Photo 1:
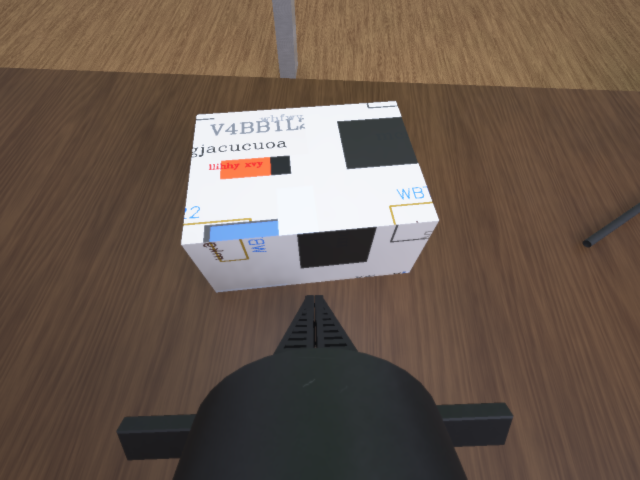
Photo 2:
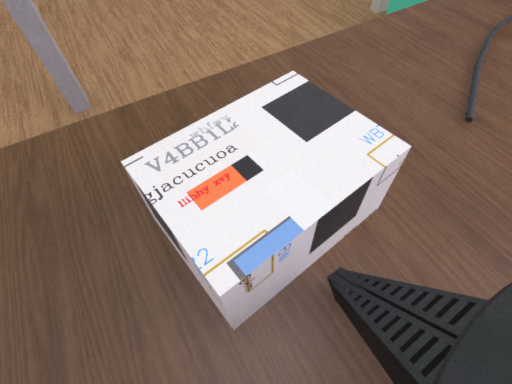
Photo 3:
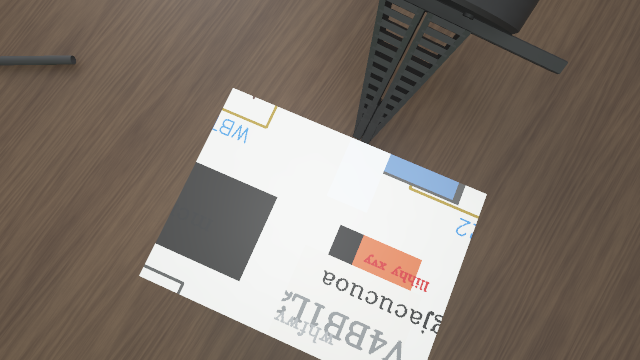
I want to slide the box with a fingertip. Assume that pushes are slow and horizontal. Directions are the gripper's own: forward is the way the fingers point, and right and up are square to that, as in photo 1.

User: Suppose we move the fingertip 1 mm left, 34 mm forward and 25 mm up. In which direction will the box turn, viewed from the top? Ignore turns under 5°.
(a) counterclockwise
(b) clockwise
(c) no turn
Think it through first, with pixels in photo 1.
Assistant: The push goes from (314, 308) to (311, 240).
In photo 1, it goes mostly up.
The center of mass is at (306, 196). Projected to the push's height, it's at (307, 217).
The push's line passes through the center of mass.
Pushing up, through the center of mass, slides it with almost no turn.
Answer: c

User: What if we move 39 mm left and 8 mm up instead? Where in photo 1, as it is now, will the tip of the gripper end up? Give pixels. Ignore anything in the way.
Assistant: (239, 297)

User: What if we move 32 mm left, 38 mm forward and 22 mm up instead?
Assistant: (261, 243)

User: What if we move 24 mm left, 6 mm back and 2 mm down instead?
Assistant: (269, 320)
